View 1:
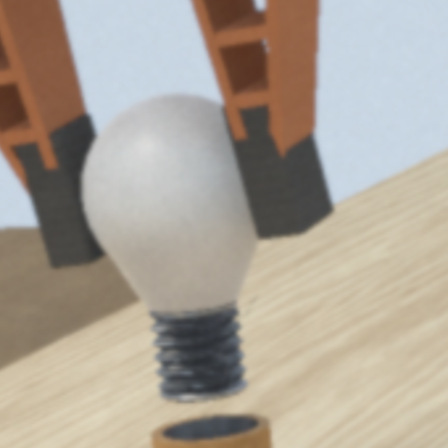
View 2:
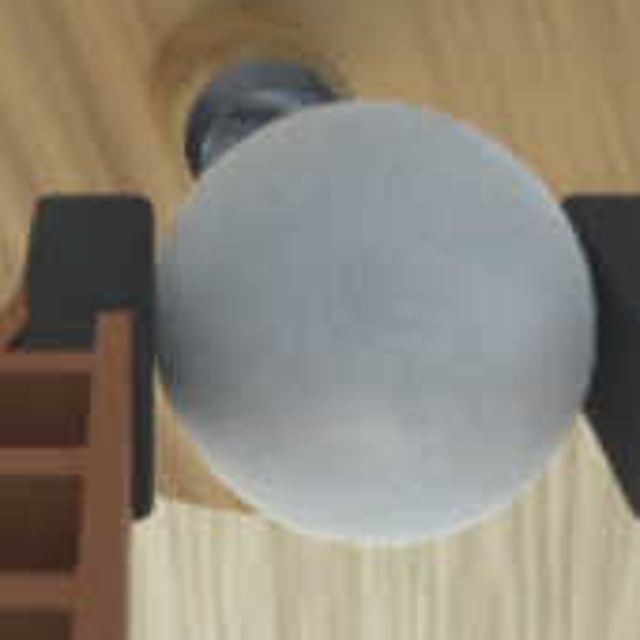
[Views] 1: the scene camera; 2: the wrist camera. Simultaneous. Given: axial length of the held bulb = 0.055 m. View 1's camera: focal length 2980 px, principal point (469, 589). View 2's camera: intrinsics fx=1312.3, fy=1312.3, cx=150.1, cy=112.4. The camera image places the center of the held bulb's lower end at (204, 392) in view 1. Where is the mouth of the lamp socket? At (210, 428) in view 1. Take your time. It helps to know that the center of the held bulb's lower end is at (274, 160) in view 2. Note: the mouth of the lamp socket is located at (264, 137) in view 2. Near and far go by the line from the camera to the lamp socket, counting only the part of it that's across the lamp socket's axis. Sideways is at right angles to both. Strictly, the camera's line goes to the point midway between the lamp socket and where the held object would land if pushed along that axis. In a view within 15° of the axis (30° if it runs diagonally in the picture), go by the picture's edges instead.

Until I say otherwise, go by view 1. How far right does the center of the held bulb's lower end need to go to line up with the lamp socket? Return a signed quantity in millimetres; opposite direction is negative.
0

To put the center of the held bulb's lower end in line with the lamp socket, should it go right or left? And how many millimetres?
0 mm

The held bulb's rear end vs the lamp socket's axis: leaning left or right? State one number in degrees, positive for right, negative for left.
0

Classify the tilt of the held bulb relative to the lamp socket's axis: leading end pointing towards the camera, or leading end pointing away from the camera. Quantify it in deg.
0°
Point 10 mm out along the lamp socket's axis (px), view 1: (204, 375)
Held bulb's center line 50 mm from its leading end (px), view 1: (170, 121)
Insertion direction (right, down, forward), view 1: [0.09, 0.95, 0.29]
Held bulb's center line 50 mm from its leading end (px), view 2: (412, 395)
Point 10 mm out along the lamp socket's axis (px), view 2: (283, 168)
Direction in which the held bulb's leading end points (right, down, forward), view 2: [-0.11, -0.30, 0.95]
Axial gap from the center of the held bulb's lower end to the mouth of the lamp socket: 7 mm
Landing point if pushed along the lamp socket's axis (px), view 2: (262, 140)
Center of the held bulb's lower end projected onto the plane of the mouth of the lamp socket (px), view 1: (208, 428)
